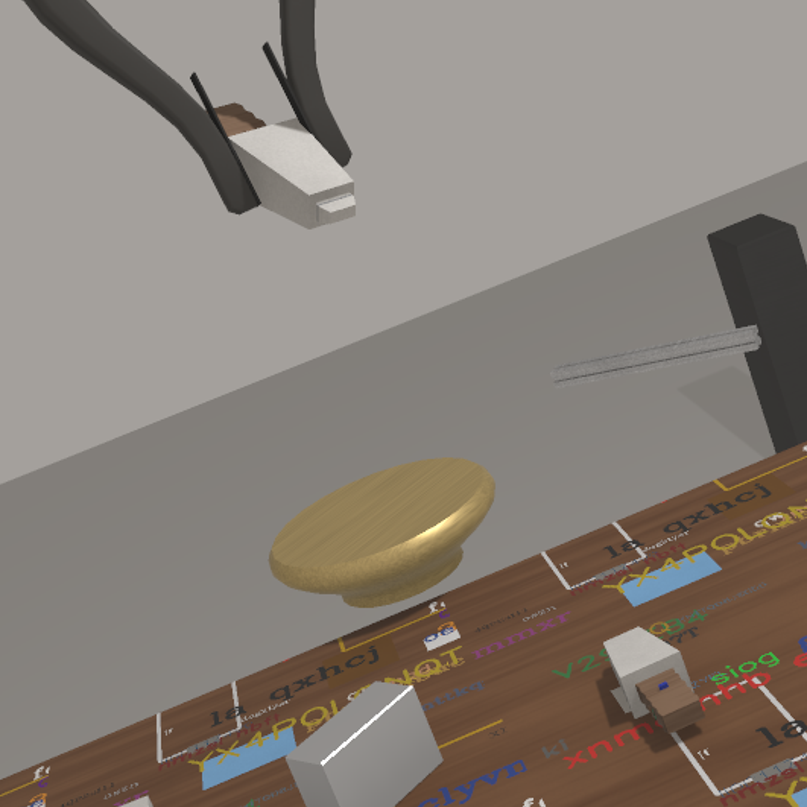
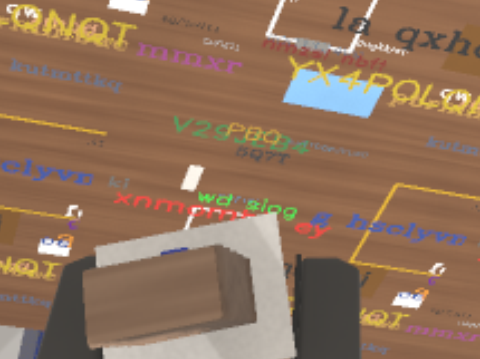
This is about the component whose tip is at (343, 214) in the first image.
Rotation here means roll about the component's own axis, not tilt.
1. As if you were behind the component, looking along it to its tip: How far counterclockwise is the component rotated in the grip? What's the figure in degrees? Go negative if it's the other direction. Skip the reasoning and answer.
11
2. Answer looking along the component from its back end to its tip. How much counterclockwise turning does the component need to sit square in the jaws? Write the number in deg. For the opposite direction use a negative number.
-11
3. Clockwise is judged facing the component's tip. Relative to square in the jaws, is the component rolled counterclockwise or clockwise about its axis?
clockwise
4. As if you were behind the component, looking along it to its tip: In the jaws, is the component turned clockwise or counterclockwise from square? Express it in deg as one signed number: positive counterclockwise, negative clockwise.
11
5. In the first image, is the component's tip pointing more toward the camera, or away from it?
toward
